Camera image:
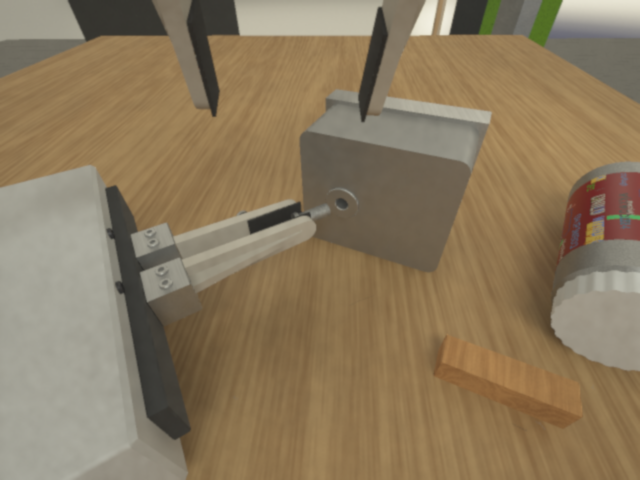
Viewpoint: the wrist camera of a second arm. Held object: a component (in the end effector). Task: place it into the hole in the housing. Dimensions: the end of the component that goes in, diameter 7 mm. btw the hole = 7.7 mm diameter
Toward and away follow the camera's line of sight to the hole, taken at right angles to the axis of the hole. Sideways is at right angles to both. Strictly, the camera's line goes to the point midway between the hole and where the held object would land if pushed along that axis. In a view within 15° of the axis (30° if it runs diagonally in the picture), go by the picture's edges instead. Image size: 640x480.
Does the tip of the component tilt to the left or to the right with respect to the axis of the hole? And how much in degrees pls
right, 30 degrees
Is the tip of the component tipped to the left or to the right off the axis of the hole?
right
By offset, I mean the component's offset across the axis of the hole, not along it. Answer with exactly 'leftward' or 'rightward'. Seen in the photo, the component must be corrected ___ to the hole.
rightward
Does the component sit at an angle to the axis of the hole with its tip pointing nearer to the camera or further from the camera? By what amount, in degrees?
nearer, 17 degrees
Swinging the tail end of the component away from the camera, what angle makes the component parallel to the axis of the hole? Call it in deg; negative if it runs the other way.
-17
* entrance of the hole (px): (341, 204)
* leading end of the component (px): (327, 209)
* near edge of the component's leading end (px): (328, 205)
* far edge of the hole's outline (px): (338, 208)
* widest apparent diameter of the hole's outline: 13 px
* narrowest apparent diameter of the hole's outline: 10 px
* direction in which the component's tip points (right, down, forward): [0.86, -0.37, 0.35]
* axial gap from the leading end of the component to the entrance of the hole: 10.4 mm
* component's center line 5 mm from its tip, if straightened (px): (323, 214)
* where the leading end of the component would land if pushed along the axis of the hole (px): (334, 199)
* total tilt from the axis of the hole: 34 degrees
